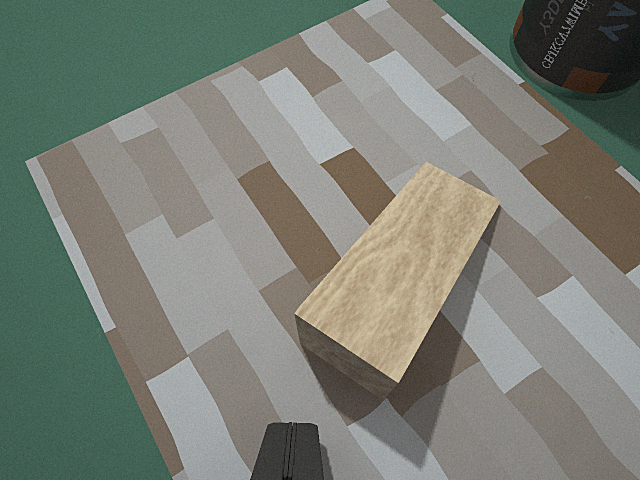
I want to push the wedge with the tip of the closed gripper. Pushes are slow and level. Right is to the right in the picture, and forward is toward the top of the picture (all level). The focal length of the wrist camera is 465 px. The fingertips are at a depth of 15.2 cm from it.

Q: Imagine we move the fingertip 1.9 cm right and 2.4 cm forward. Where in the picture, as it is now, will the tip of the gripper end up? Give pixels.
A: (347, 353)

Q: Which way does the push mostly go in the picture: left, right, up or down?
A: up

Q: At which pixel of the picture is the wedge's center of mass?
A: (393, 284)

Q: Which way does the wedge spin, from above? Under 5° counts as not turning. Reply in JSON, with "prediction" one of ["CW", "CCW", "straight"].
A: {"prediction": "straight"}
